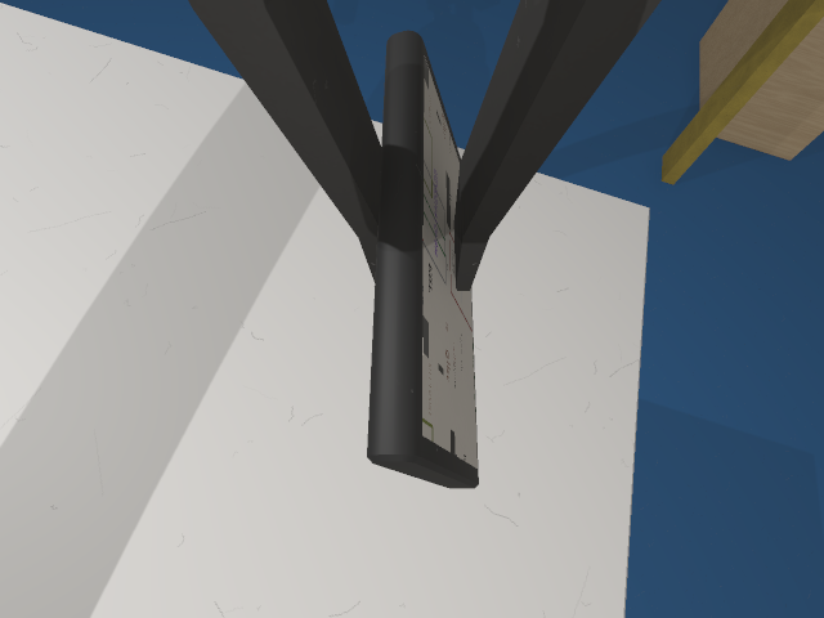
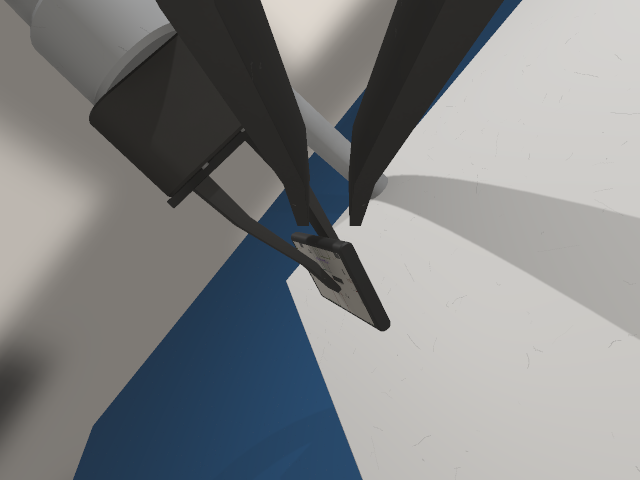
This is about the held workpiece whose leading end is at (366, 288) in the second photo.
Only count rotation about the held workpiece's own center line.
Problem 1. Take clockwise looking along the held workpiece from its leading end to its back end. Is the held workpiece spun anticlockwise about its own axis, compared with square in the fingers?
no

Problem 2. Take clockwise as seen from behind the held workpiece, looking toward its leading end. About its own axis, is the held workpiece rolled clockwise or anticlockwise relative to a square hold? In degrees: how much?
anticlockwise, 16°
